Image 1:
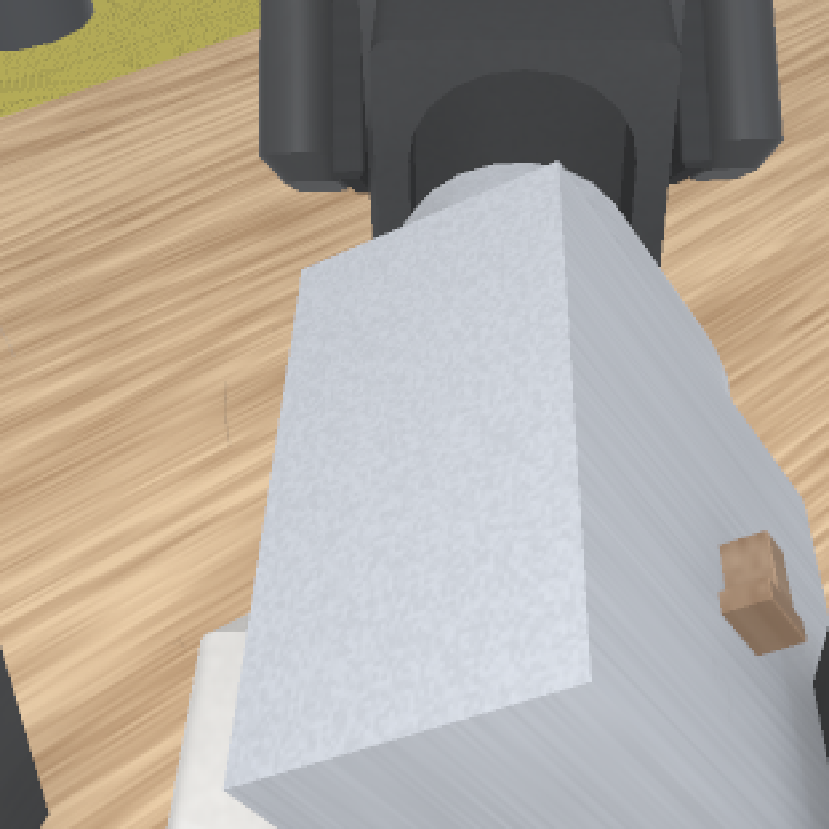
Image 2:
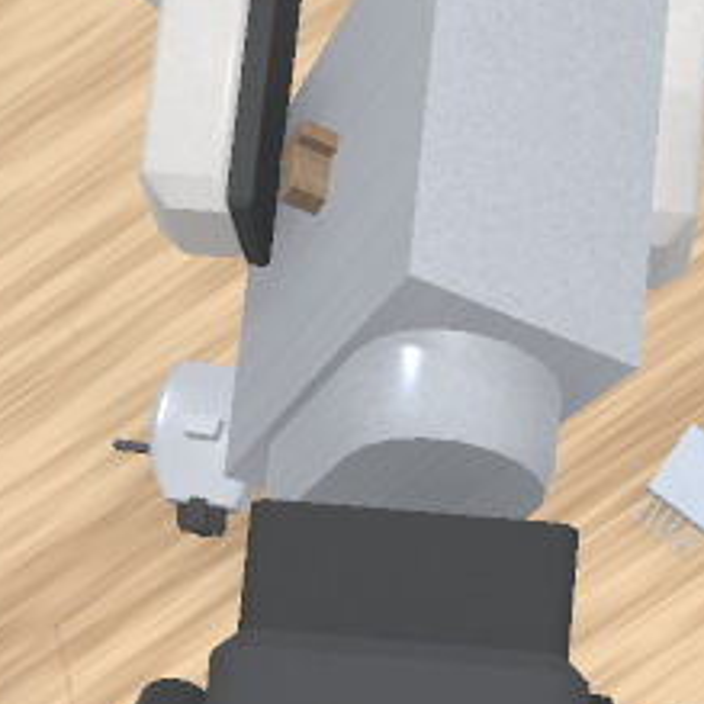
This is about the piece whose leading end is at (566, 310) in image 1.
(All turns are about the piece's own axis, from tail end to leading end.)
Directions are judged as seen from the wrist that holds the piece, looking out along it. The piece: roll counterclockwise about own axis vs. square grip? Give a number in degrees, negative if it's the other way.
+30
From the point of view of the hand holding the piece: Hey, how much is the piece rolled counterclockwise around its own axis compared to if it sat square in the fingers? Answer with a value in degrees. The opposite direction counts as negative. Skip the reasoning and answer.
+30
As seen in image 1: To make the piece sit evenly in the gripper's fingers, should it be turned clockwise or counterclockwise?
Clockwise
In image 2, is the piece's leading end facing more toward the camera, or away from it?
Toward
